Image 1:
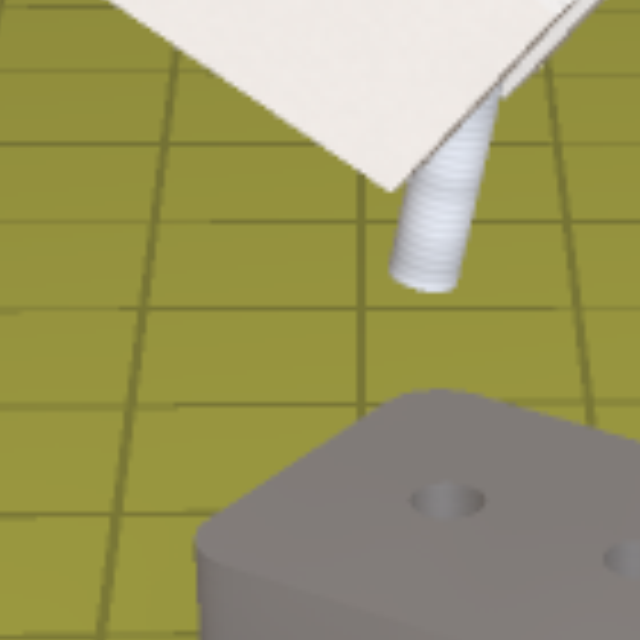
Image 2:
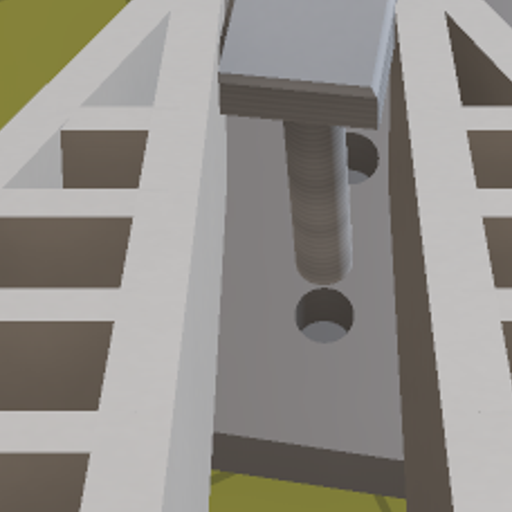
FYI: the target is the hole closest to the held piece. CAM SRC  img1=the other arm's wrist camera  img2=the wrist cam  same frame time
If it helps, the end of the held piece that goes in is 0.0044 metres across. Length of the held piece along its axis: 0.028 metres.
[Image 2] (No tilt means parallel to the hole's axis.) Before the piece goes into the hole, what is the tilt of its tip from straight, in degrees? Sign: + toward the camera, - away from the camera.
+12°
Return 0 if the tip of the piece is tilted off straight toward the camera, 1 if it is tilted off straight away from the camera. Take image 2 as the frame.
0
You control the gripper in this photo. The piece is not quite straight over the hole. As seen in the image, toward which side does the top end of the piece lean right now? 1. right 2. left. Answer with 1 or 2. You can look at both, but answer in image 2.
2
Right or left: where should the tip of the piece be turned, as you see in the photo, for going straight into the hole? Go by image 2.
left
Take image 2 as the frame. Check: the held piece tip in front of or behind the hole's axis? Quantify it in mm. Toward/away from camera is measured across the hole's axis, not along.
in front, 1.6 mm
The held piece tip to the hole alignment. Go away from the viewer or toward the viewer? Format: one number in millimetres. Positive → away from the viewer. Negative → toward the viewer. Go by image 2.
1.6
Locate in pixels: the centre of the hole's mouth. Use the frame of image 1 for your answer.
(447, 500)
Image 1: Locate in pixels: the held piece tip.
(422, 274)
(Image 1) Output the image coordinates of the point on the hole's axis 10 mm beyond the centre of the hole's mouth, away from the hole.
(446, 358)
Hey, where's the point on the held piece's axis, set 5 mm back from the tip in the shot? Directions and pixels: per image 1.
(438, 202)
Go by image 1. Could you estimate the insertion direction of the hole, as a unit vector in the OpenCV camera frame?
[-0.05, 0.85, 0.52]
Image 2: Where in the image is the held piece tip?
(324, 261)
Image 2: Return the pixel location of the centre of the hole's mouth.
(324, 315)
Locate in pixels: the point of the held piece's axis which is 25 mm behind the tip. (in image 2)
(308, 52)
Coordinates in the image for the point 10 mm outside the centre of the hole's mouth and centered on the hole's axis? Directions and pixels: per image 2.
(325, 268)
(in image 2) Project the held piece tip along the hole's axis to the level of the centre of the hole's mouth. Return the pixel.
(323, 333)
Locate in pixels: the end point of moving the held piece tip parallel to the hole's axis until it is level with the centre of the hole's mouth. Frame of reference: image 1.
(425, 495)
